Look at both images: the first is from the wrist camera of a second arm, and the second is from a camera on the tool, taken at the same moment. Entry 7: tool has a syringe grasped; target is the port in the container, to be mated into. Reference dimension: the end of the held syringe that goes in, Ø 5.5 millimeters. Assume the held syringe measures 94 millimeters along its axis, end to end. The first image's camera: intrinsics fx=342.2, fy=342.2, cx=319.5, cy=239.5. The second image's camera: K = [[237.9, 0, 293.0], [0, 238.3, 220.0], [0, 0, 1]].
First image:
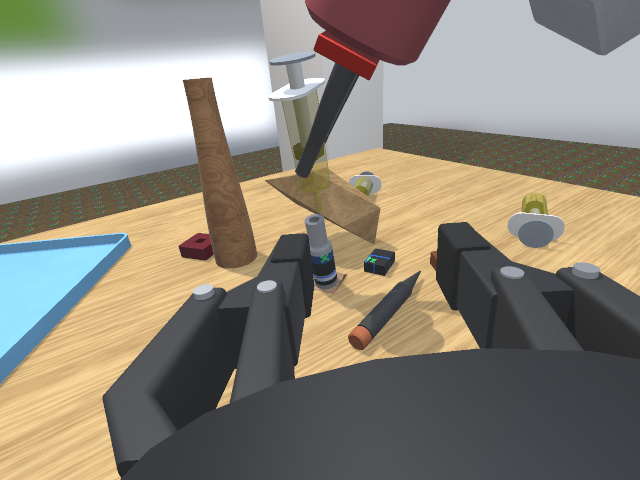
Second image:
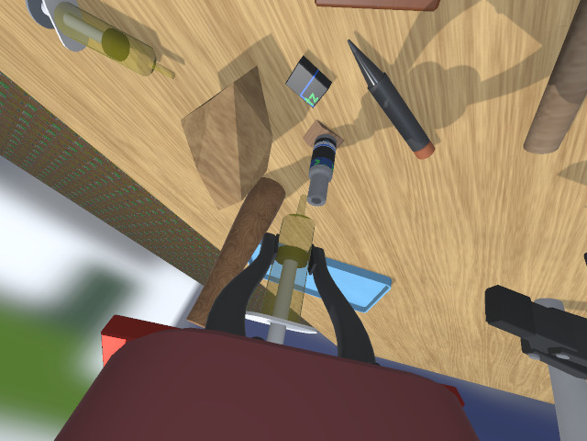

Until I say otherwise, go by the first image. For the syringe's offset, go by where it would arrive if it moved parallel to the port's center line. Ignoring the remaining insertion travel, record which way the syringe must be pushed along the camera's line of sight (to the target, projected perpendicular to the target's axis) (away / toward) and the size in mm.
Toward, 8.2 mm
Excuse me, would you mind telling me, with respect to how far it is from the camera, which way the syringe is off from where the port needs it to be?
Too far from the camera
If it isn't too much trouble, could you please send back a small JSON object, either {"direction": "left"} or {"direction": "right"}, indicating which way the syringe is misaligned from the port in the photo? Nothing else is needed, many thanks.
{"direction": "right"}
